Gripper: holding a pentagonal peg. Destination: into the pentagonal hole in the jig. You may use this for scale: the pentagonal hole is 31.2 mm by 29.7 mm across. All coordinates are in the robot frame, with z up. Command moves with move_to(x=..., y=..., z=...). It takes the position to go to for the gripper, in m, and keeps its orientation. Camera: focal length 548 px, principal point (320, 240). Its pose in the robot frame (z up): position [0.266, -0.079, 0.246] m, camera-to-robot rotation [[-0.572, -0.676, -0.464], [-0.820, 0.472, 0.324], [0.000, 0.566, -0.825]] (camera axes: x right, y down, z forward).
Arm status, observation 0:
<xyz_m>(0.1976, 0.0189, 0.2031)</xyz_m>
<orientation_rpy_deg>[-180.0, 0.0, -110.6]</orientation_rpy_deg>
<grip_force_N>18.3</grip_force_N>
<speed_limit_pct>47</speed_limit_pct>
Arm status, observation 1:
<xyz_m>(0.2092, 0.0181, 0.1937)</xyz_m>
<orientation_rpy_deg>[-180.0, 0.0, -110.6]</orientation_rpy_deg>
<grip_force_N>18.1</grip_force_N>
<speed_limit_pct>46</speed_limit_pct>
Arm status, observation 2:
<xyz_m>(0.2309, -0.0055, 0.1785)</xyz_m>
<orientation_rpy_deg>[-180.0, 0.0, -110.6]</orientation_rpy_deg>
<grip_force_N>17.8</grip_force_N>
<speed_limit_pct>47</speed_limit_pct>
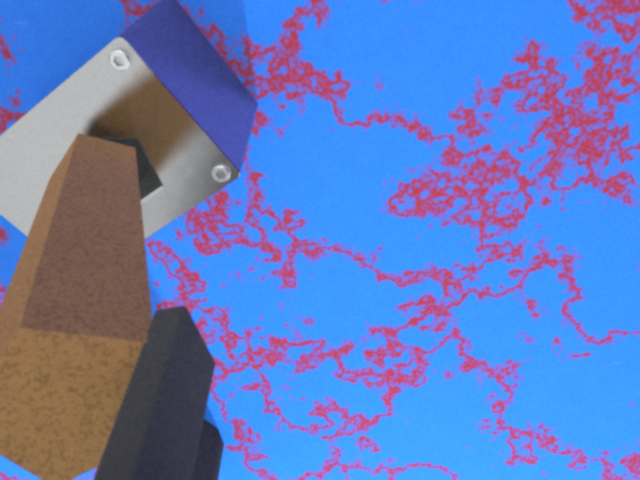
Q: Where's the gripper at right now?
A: (0.2309, -0.0055, 0.1785)
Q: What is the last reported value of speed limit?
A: 47%
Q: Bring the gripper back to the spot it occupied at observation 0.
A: move_to(x=0.1976, y=0.0189, z=0.2031)
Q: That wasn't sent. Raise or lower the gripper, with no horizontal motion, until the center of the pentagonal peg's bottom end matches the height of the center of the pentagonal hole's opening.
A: move_to(x=0.2309, y=-0.0055, z=0.1712)
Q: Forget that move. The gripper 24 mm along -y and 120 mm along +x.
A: move_to(x=0.3509, y=-0.0295, z=0.1785)
